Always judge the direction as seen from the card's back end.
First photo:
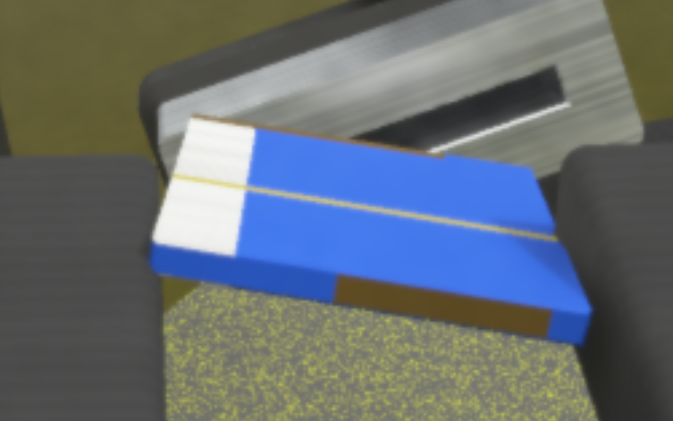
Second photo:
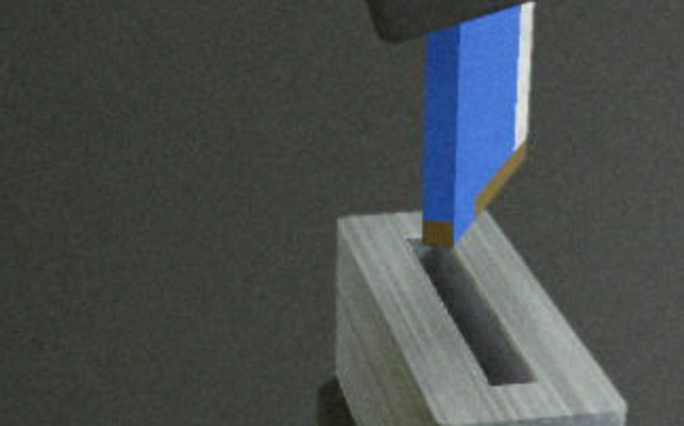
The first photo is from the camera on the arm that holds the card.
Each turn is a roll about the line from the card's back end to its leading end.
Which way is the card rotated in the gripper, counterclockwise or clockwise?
clockwise

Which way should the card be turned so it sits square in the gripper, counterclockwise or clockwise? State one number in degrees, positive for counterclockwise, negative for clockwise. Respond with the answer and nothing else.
9.4

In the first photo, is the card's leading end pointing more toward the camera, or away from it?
away
